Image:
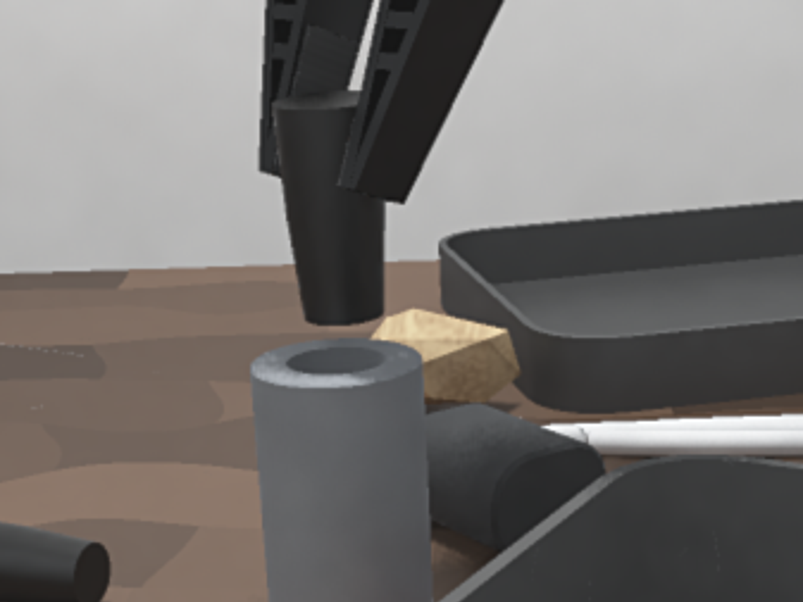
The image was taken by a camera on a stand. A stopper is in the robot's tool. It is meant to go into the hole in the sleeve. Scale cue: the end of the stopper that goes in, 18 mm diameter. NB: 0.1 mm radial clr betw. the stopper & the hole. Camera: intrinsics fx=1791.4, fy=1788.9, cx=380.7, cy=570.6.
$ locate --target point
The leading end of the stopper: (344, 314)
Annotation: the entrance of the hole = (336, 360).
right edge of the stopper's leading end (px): (384, 311)
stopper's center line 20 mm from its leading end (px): (335, 206)
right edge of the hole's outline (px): (386, 357)
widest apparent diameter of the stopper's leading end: 81 px
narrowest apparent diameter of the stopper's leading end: 22 px
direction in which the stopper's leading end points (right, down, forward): [0.07, 0.91, 0.40]
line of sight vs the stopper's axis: 74°
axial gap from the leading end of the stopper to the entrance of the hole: 6.5 mm
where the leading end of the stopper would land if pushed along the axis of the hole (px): (346, 349)
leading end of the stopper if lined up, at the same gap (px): (333, 325)

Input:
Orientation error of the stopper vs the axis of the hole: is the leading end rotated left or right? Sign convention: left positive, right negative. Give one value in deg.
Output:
-1

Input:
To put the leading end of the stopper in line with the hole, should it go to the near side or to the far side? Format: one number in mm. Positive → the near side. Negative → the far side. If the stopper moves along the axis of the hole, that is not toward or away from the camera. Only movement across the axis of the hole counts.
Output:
7.2

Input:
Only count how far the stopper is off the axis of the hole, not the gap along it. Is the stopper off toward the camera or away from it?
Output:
away

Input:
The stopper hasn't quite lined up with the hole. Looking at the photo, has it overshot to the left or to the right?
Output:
It has overshot to the right.
